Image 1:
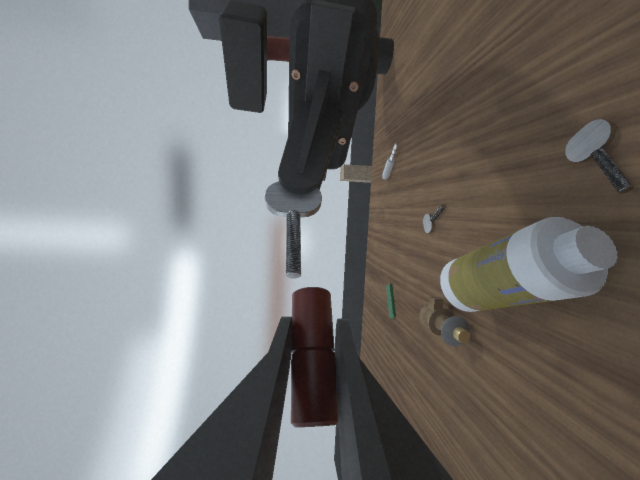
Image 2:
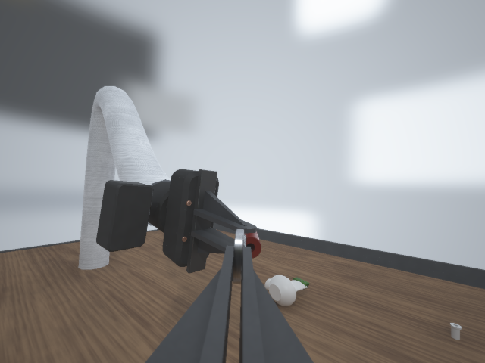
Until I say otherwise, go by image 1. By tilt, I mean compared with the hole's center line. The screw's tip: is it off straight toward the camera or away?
Away, by 3°.

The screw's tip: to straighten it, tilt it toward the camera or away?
Toward, by 3°.

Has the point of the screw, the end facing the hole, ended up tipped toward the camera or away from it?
Away from it

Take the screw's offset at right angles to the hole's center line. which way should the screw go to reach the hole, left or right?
right

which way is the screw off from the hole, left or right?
left

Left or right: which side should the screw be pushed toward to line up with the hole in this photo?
right

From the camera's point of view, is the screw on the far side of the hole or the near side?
The near side

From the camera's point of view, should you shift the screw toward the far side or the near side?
The far side

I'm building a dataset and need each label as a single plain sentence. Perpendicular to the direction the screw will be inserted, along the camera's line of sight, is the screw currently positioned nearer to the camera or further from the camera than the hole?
It is positioned nearer to the camera.
